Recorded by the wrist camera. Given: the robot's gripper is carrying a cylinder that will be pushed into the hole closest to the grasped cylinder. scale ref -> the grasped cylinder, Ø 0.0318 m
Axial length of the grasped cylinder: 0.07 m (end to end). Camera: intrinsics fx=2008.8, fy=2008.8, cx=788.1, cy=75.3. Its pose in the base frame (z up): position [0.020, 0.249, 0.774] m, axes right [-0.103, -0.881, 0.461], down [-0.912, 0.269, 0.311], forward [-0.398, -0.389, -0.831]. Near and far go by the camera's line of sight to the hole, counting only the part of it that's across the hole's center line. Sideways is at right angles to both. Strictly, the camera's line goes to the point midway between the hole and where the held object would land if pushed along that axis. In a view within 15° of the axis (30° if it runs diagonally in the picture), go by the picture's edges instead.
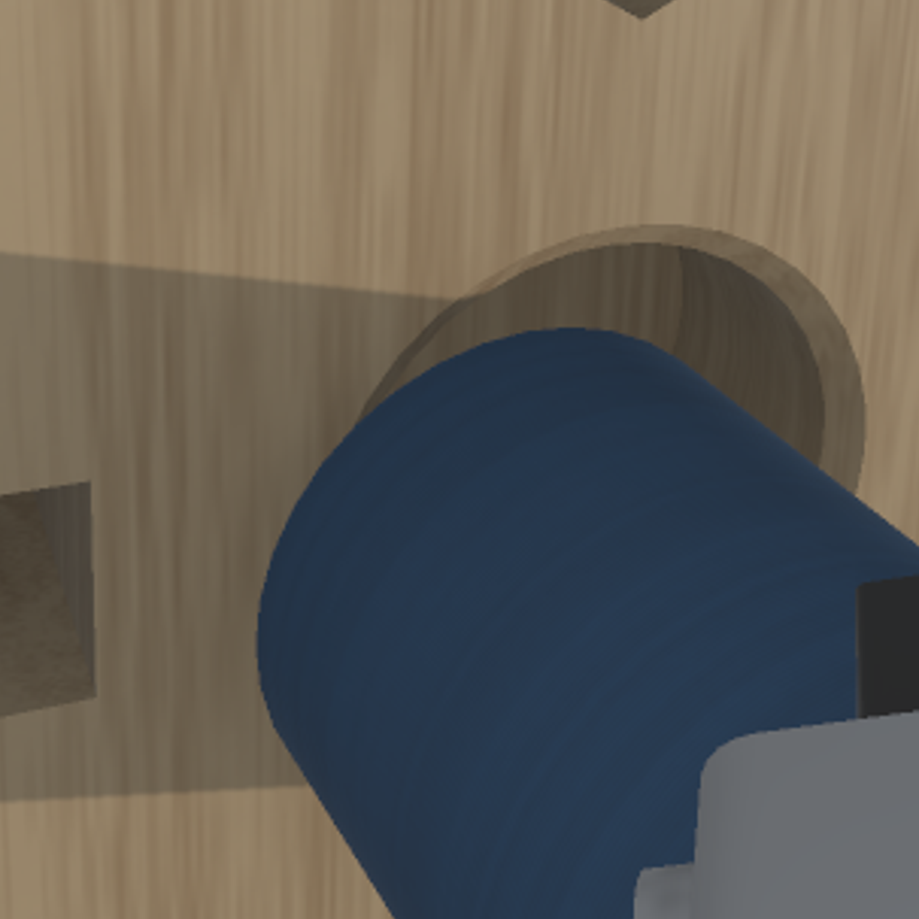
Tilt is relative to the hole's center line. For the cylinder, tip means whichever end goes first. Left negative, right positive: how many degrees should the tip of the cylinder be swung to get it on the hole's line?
5.1°

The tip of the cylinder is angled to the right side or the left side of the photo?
It is angled to the left side.

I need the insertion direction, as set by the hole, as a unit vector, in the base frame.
[0.00, 0.00, -1.00]

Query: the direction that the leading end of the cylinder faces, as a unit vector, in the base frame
[-0.01, 0.09, -1.00]

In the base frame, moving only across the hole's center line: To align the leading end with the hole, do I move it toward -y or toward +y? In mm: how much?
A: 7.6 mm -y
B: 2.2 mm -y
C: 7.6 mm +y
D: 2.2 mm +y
A

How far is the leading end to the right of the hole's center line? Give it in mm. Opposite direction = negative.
-7.3

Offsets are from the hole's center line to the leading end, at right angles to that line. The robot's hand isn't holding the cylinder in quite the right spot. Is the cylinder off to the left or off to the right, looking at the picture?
It's off to the left.
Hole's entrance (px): (611, 496)
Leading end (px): (519, 578)
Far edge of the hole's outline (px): (723, 653)
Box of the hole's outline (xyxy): [358, 255, 839, 722]
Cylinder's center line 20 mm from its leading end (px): (687, 763)
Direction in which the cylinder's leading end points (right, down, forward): [-0.54, -0.27, 0.80]
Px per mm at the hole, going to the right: 16.4
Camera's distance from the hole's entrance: 12.8 cm
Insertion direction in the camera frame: [-0.46, -0.31, 0.83]
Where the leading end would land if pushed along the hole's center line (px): (499, 548)
